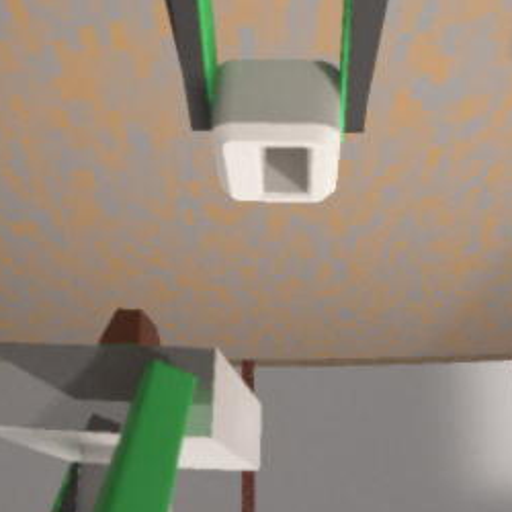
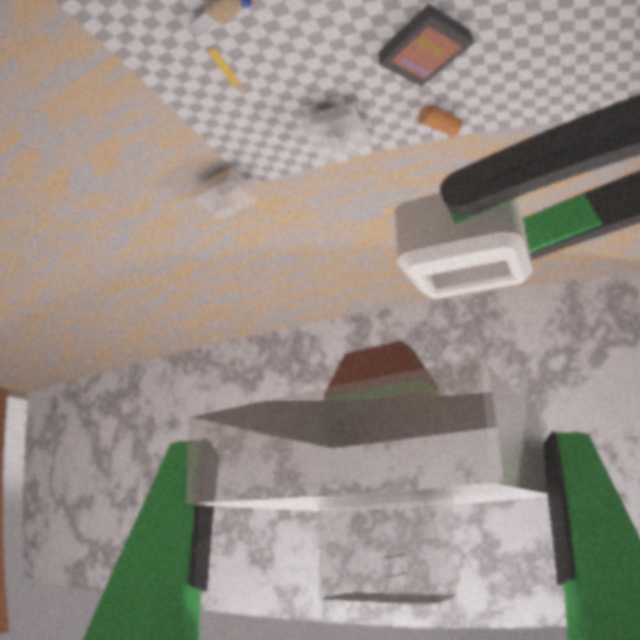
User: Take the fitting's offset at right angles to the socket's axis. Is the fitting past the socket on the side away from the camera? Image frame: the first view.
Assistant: Yes

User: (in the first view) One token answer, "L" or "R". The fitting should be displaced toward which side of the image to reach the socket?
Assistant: R

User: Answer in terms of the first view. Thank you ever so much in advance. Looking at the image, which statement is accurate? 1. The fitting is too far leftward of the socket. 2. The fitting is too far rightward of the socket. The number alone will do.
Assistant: 1

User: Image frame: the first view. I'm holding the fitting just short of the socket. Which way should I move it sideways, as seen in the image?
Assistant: Right.
